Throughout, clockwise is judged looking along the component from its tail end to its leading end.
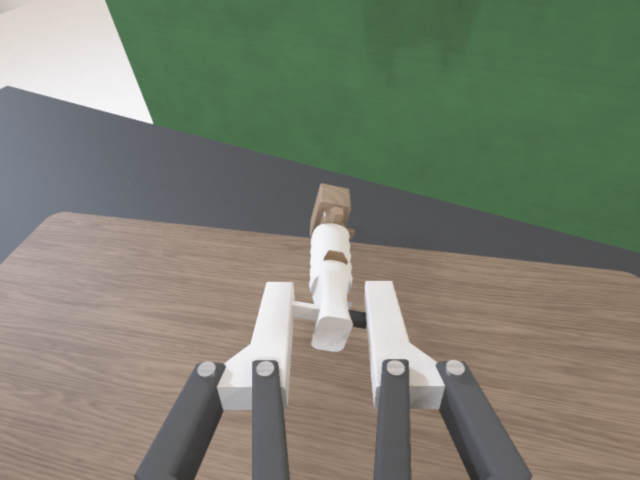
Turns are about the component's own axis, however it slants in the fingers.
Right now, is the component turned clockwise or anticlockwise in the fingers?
Clockwise
